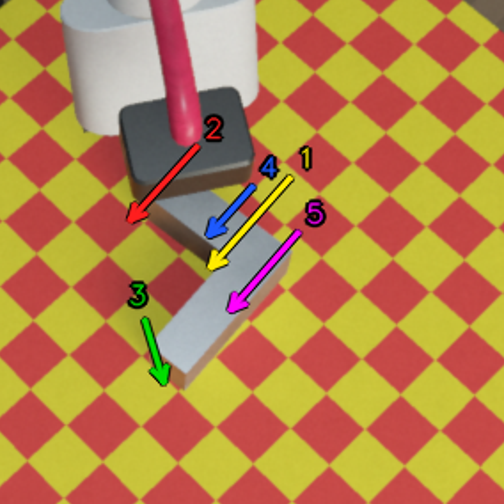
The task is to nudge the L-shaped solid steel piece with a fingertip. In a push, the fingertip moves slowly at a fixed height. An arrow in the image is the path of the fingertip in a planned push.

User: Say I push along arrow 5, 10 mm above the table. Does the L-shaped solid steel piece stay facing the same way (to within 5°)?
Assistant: No.
